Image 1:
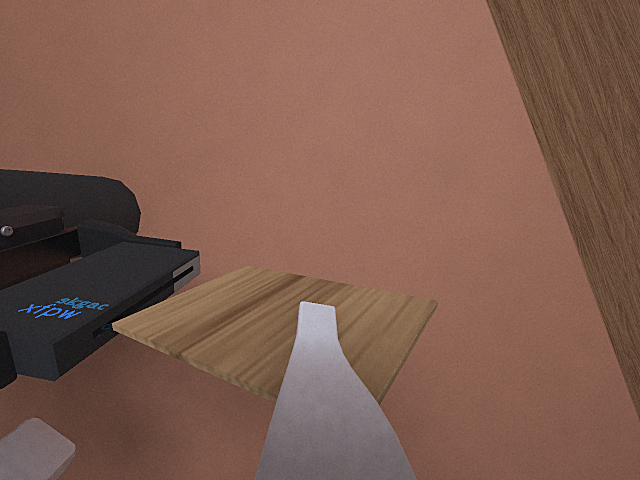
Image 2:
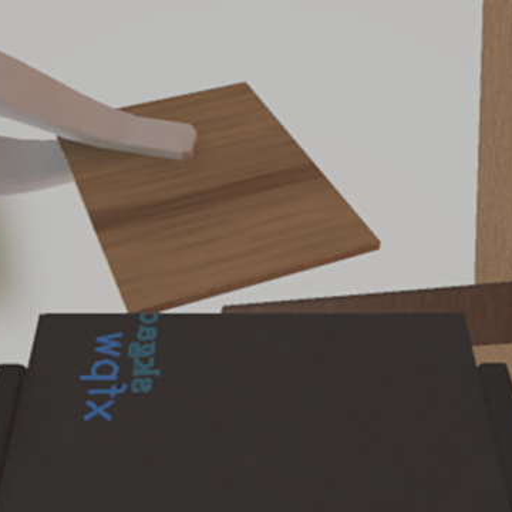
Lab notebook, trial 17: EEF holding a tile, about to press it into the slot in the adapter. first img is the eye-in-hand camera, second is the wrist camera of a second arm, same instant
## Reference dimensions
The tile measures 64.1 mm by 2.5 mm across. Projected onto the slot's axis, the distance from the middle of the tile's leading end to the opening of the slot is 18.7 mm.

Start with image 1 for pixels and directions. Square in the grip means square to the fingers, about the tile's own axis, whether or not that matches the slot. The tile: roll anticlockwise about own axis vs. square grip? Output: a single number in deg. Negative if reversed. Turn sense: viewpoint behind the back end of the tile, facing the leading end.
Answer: +3

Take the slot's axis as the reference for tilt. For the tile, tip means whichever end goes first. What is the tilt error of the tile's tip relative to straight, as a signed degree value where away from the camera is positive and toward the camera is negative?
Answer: +22°

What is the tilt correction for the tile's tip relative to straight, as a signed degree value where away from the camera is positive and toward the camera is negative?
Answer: -22°

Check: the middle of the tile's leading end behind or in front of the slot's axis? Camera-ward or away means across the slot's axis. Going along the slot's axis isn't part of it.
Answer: In front

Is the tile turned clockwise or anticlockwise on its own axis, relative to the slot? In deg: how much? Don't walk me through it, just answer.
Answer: 0°

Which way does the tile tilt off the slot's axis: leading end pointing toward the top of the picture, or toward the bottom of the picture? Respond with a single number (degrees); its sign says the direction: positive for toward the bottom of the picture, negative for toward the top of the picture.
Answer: -5

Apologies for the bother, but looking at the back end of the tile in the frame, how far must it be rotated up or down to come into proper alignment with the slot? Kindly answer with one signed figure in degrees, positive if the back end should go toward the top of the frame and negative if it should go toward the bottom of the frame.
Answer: +5°
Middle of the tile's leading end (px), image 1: (191, 291)
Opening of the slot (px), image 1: (153, 294)
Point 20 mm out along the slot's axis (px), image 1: (196, 300)
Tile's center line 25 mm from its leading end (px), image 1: (234, 303)
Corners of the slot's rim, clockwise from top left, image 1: (92, 332), (193, 265), (193, 270), (93, 339)
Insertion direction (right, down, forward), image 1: [-0.98, -0.10, 0.16]
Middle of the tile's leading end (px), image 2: (260, 280)
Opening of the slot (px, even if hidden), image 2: (267, 330)
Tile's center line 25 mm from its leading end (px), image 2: (224, 220)
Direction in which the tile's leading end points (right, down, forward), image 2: [0.38, 0.71, -0.60]
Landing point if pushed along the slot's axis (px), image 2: (261, 343)
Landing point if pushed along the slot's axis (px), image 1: (150, 285)

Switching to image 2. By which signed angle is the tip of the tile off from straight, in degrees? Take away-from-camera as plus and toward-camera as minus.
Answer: -6°

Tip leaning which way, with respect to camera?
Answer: Toward the camera.
